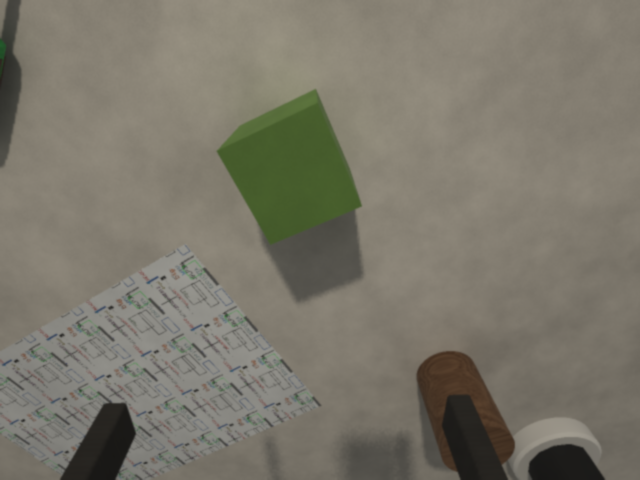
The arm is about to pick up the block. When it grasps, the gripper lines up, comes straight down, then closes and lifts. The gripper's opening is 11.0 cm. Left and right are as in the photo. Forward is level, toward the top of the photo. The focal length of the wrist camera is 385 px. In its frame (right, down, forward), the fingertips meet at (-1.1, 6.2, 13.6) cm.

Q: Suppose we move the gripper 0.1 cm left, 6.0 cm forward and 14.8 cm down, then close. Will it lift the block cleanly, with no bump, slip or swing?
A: Yes.
